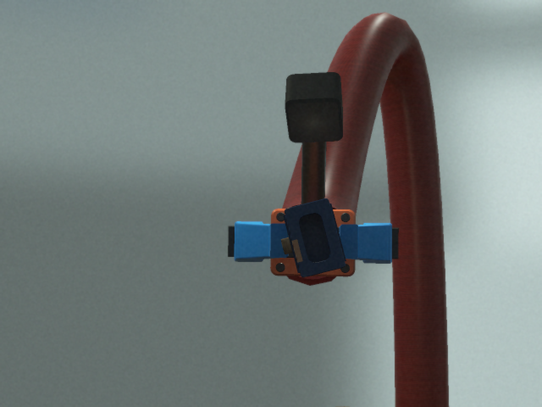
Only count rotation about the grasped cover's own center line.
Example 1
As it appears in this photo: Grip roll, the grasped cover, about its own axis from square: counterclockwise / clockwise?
Counterclockwise
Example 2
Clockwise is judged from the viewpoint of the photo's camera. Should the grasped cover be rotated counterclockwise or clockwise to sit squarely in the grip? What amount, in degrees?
Clockwise, 15°
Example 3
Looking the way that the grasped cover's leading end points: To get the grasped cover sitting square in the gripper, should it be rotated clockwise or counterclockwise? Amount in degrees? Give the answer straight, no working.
Counterclockwise, 15°
